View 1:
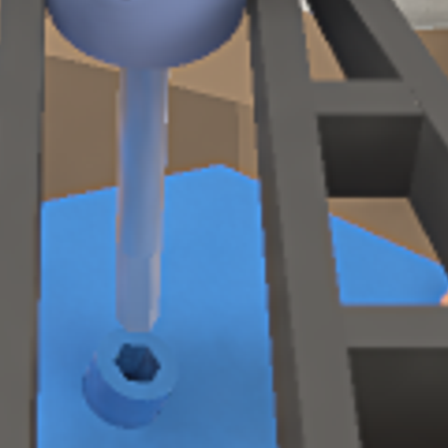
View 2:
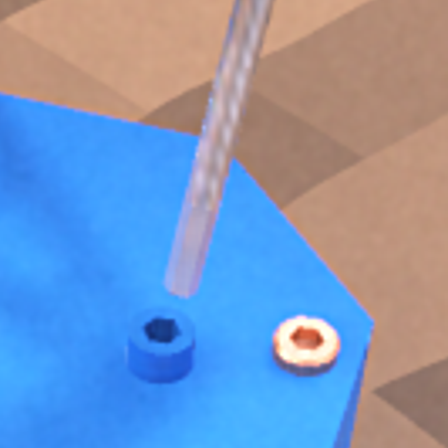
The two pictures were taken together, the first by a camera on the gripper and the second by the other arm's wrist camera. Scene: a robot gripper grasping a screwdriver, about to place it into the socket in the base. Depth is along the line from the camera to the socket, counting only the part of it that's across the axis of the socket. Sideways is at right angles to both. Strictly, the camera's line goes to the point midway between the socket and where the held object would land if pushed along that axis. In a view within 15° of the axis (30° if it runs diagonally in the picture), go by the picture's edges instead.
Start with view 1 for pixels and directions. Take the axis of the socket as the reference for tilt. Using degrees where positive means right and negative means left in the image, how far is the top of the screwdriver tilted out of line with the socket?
-14°
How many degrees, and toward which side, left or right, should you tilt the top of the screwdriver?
14 degrees, right
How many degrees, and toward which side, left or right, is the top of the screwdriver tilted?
14 degrees, left
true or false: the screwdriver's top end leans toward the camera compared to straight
true
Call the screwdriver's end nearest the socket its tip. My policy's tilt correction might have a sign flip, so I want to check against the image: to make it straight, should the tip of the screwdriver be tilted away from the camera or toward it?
The tip should be tilted toward the camera.
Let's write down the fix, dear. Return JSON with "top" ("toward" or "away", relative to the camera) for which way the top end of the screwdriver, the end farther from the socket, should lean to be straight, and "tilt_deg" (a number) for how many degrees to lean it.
{"top": "away", "tilt_deg": 6}
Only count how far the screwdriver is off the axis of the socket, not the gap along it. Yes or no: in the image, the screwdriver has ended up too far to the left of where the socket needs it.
Yes
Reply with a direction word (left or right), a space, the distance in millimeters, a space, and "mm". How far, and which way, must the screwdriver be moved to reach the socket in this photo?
right 1.6 mm
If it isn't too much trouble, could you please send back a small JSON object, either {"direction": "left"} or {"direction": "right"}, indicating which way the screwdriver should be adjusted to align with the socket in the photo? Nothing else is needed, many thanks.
{"direction": "right"}
